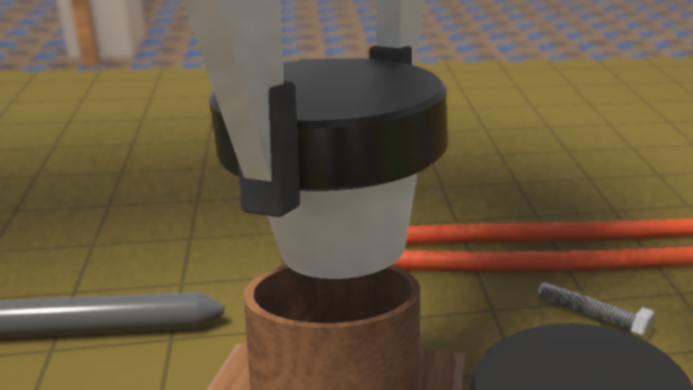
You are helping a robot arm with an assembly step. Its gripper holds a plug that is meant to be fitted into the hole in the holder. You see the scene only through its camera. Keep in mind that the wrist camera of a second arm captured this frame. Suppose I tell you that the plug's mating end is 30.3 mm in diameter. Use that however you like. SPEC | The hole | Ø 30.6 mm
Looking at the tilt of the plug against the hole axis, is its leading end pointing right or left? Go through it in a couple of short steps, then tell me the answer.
Leading end at [344, 249]
30 mm back along its center line: [331, 104]
If it were straight, that would be at [340, 100]
The difference has a component of 9.2 px left
At about 5.48 px/mm, that's 9.2 / 5.48 = 1.7 mm
Its back end leans asin(1.7 / 30) = 3° that way, so its leading end points right
=> Right
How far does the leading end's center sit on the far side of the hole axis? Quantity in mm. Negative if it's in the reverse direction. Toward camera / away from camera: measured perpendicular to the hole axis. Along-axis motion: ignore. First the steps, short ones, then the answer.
Leading end at [344, 249], hole at [333, 289]
Gap along the axis ≈ 6.6 mm
Pushed straight in, it lands at [345, 280]
Its miss has a component of 8.9 px farther from the camera
Scale that way ≈ 1.97 px/mm
Offset = 8.9 / 1.97 = 4.5 mm
=> 4.5
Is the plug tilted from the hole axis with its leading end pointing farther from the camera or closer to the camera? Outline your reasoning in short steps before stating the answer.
If it were straight, the plug would be seen about 69° from end-on
It's seen about 64° from end-on
Its back end leans 69 - 64 = 5° closer to the camera, so its leading end points farther from the camera
=> Farther
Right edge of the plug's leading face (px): [404, 245]
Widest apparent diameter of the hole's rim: 158 px
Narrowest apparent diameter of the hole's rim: 62 px
